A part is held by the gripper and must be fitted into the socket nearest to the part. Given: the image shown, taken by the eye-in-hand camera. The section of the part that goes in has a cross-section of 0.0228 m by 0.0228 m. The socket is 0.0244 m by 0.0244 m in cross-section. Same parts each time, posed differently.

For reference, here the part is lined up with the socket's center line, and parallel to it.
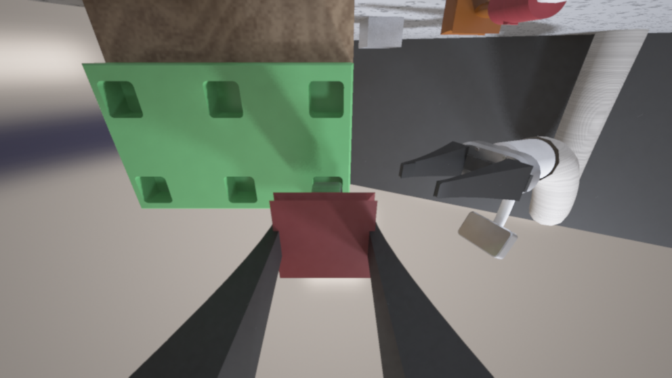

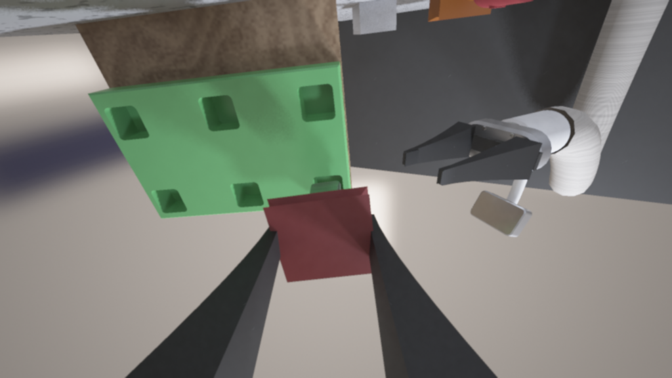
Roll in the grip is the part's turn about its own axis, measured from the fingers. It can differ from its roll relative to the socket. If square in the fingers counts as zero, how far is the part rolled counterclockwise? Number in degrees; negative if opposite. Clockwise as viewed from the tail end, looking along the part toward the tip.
8
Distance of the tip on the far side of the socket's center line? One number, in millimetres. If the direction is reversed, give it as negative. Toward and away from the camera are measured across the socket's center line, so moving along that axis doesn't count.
-3
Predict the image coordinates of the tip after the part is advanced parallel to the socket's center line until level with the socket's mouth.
x=328, y=185

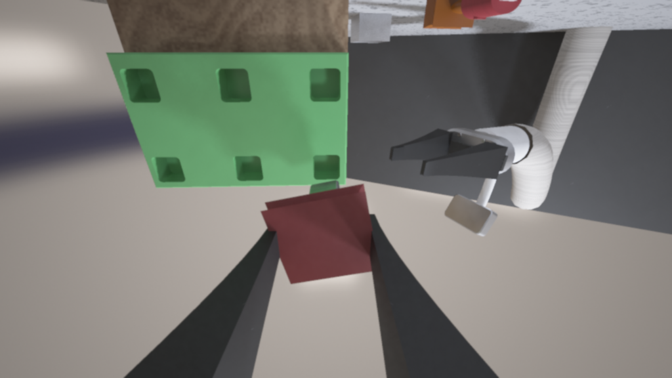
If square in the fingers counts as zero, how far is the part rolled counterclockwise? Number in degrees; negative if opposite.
12
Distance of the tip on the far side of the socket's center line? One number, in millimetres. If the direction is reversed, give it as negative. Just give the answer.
6
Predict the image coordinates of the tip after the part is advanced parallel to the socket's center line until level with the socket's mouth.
x=326, y=173
